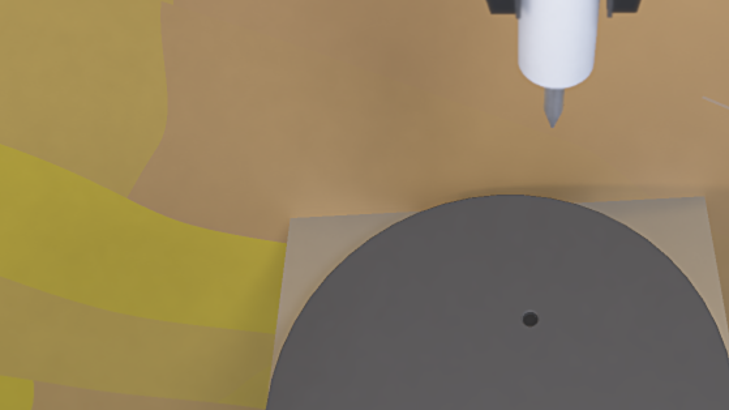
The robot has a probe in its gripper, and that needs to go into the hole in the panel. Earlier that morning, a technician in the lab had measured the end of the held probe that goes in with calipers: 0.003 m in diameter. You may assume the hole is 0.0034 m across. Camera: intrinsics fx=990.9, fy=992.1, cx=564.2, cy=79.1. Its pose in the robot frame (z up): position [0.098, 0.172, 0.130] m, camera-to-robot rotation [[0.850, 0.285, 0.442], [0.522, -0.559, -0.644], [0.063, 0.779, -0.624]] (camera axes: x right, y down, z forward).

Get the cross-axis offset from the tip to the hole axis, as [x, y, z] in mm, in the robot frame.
[-4.2, -2.6, -7.9]

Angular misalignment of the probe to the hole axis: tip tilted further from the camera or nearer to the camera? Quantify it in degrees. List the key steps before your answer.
Tip at (552, 127)
20 mm back along its center line: (557, 33)
If it were straight, that would be at (551, 39)
The difference has a component of 6.2 px further from the camera
At about 5.61 px/mm, that's 6.2 / 5.61 = 1.1 mm
Its tail end leans asin(1.1 / 20) = 3° that way, so its tip points nearer to the camera
Answer: Nearer, 3 deg

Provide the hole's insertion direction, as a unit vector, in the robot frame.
[0.52, -0.85, 0.00]

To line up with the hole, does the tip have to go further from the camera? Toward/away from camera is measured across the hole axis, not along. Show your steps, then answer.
Tip at (552, 127), hole at (530, 318)
Gap along the axis ≈ 81.4 mm
Pushed straight in, it lands at (554, 351)
Its miss has a component of 33.9 px nearer to the camera
Scale that way ≈ 4.35 px/mm
Offset = 33.9 / 4.35 = 7.8 mm
Answer: Yes

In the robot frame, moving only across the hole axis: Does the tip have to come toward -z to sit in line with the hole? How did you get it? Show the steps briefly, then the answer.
Move to the right ≈ -5.1 mm, along [0.85, 0.52, 0.02]
Move further from the camera ≈ 7.8 mm, along [0.01, 0.01, -1.00]
z: -5.1 × 0.02 + 7.8 × -1.0 = -7.9 mm
Answer: Yes

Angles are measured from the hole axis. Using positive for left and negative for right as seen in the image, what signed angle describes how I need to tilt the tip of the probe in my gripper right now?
-2°

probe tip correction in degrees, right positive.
2

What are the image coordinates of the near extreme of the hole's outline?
(530, 325)

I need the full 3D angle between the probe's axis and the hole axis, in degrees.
4 deg
